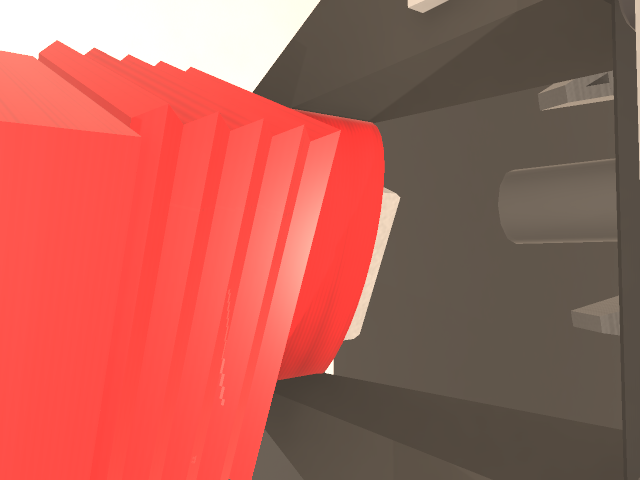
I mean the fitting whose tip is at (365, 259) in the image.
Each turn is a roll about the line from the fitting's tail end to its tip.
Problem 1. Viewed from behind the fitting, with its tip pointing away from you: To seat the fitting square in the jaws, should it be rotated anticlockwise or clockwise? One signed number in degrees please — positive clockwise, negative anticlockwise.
-24.3
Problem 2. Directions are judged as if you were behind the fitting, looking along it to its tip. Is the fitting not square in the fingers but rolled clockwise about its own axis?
Yes
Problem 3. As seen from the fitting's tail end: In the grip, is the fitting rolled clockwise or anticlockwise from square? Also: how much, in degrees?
Clockwise, 24.3°
